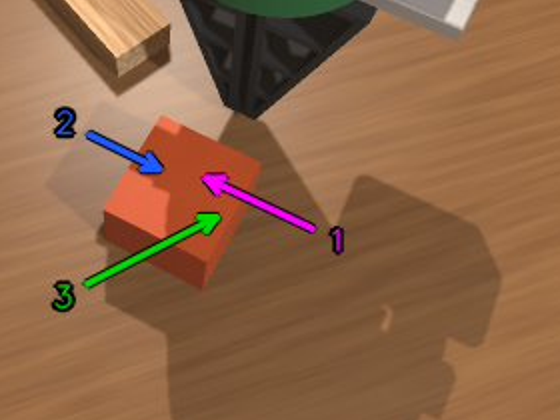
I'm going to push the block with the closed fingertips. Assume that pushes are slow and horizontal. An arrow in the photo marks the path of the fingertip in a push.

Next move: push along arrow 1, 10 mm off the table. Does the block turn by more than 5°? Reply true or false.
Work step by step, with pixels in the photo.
The push goes from (312, 228) to (206, 178).
In the photo, it goes mostly left.
The center of mass is at (182, 203). Projected to the push's height, it's at (181, 208).
The push's line passes above the center of mass.
Pushing left, above the center of mass, turns it counterclockwise.
Answer: true
